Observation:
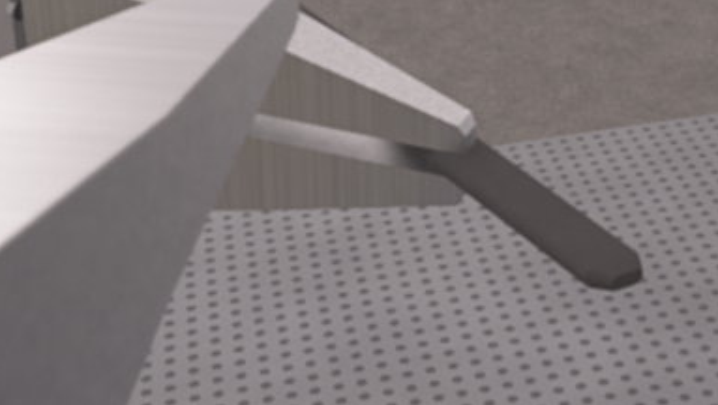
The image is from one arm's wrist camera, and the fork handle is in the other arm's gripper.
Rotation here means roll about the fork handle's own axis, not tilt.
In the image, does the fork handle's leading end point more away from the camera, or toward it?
toward
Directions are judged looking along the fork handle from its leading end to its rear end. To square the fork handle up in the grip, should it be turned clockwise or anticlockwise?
anticlockwise
